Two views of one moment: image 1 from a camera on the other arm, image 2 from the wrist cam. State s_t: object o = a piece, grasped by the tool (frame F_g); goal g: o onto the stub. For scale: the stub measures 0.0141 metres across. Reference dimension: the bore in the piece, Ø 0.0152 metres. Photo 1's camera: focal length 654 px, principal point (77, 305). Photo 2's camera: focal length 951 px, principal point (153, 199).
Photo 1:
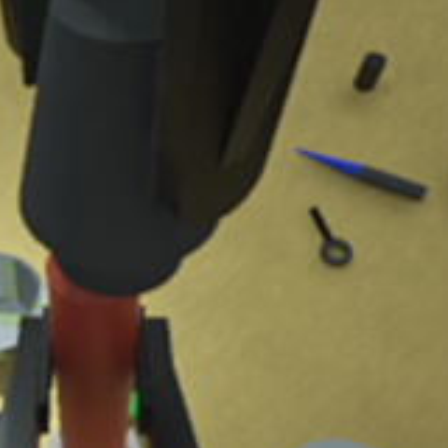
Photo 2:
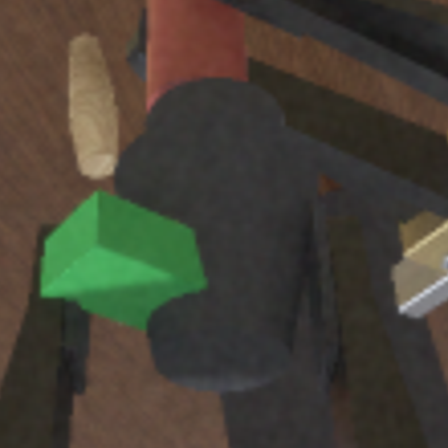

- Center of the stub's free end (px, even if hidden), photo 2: (197, 123)
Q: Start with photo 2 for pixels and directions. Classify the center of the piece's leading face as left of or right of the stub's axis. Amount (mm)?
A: Right, 2.2 mm
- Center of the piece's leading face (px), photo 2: (214, 125)
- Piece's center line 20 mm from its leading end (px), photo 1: (123, 125)
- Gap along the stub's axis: 2.6 mm
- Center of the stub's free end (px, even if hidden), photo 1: (94, 257)
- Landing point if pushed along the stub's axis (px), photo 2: (213, 110)
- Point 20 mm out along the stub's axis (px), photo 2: (199, 245)
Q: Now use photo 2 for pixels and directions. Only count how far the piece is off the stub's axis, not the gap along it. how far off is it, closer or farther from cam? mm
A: closer, 2.4 mm
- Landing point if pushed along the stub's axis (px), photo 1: (117, 260)
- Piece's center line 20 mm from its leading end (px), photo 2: (218, 251)
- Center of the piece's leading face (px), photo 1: (117, 247)
